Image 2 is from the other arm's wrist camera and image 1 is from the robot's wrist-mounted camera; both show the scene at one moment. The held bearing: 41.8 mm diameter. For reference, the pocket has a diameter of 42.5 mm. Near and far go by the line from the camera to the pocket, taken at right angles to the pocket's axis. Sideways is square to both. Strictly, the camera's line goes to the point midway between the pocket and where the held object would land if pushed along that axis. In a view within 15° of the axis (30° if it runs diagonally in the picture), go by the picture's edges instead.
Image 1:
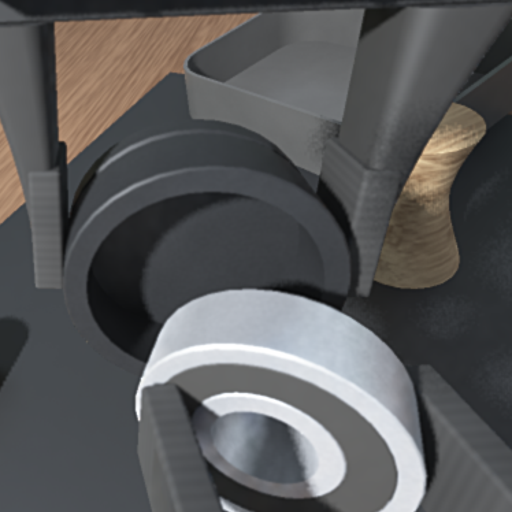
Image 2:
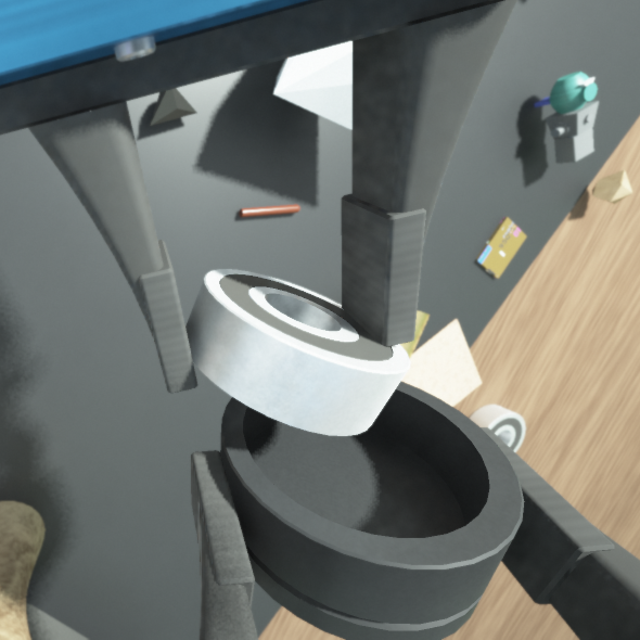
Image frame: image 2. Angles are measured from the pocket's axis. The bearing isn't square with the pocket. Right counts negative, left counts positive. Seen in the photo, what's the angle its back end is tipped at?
-17.5°
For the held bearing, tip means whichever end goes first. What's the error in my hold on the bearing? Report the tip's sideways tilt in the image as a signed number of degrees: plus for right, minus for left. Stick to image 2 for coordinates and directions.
-17.5°
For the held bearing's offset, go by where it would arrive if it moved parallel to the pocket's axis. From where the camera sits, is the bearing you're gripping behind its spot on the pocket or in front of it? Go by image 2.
Behind
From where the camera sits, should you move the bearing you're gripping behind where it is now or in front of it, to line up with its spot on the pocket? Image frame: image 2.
In front
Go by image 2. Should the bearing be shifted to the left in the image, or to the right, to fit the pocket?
It should be shifted to the right.
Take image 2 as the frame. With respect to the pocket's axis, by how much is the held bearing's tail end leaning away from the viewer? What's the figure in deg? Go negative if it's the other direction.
11.3
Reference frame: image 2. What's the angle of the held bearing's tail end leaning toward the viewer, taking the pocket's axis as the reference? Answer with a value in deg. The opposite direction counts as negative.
-11.3
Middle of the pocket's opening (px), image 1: (200, 291)
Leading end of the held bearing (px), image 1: (271, 384)
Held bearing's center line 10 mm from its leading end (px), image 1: (265, 429)
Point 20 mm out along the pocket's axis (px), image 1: (222, 376)
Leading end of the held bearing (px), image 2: (274, 366)
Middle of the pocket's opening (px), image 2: (353, 437)
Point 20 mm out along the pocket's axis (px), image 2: (372, 351)
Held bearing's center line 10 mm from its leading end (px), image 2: (294, 326)
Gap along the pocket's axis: 9.1 mm
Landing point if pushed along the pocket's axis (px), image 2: (270, 399)
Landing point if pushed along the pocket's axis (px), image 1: (258, 346)
